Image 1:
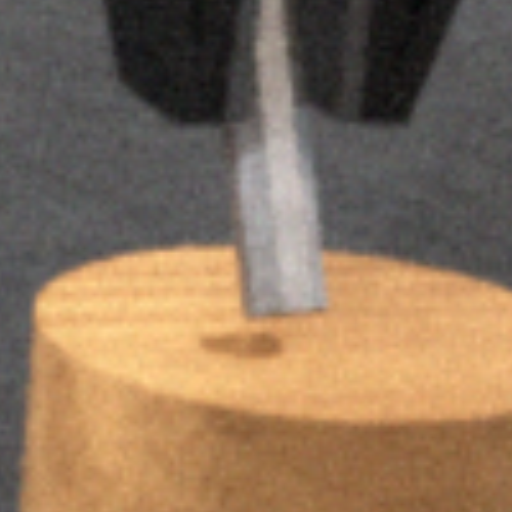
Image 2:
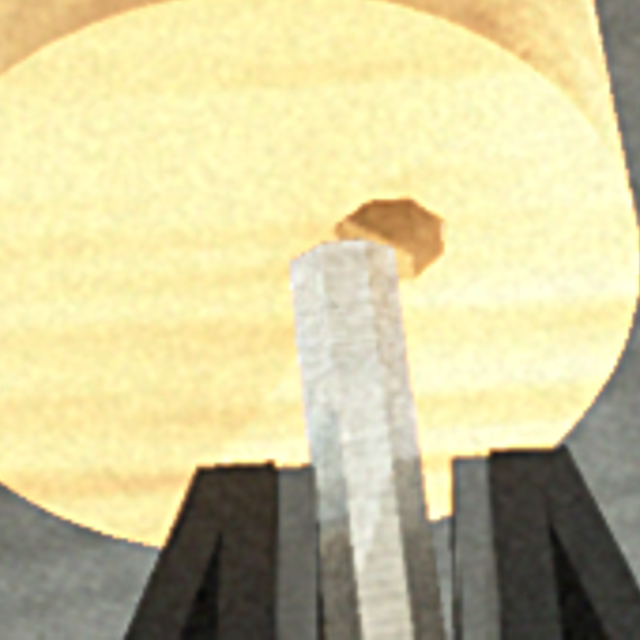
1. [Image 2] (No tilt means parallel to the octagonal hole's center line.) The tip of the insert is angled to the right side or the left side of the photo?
It is angled to the left side.
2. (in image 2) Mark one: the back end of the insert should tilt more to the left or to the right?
left
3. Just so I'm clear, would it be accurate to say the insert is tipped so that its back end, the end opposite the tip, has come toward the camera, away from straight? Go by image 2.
No
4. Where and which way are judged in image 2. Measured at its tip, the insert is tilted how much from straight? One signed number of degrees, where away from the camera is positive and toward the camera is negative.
-21°
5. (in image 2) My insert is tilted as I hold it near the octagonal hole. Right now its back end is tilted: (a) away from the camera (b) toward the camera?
a
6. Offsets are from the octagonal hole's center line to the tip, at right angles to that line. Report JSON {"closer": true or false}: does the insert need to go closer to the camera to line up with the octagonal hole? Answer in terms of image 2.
{"closer": false}
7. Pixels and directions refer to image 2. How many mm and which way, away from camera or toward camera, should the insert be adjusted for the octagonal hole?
1.6 mm away from the camera.
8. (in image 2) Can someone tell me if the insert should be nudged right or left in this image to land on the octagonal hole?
It should be nudged right.
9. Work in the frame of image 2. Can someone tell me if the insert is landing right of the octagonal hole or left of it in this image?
It's landing left of it.
